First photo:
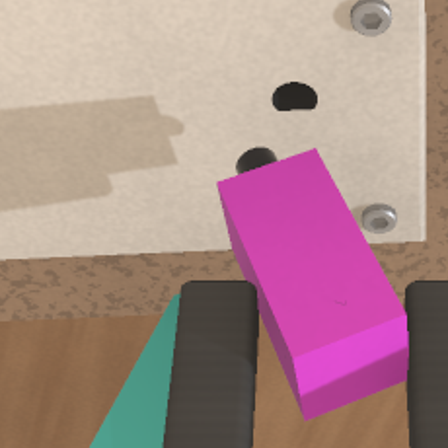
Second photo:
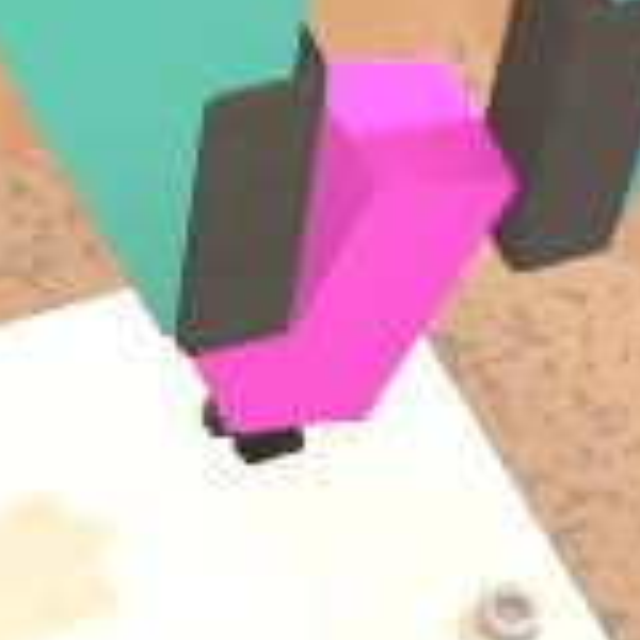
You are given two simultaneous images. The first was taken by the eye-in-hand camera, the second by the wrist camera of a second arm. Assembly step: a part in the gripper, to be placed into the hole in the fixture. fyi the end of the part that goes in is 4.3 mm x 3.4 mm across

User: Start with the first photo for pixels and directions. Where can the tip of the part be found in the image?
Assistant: [255, 161]

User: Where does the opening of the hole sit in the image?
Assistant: [294, 99]

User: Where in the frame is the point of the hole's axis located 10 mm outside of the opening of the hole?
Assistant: [293, 165]

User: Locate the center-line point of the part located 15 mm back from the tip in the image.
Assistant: [305, 267]

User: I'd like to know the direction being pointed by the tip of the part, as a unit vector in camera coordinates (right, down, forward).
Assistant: [-0.37, -0.61, 0.70]

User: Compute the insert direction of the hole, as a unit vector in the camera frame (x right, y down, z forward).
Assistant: [-0.01, -0.64, 0.77]

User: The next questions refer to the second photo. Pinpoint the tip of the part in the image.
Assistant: [230, 423]

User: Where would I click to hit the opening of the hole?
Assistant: [268, 441]

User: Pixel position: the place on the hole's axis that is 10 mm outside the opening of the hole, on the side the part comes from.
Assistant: [277, 346]

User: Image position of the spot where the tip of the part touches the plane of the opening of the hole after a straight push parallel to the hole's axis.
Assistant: [225, 486]

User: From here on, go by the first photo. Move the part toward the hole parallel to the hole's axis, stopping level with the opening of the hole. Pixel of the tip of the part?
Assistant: [257, 118]

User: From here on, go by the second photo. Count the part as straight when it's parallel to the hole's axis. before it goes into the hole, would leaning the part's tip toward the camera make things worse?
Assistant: yes

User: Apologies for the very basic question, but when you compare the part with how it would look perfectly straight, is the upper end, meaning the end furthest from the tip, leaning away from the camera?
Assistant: Yes

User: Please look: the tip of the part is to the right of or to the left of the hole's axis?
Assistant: Left

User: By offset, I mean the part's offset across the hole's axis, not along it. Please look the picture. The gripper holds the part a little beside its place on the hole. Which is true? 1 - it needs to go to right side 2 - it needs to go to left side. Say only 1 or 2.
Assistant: 1

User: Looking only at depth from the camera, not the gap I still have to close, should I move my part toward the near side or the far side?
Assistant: Toward the far side.

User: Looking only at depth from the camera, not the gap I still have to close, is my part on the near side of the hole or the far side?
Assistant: It's on the near side.

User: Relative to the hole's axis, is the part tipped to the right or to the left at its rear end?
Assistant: Right

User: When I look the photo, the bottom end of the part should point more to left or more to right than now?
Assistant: right

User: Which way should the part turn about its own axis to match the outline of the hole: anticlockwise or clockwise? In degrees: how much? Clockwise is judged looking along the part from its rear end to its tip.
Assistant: 2.2 deg clockwise

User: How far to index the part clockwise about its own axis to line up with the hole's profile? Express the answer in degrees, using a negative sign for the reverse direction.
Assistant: 2.2
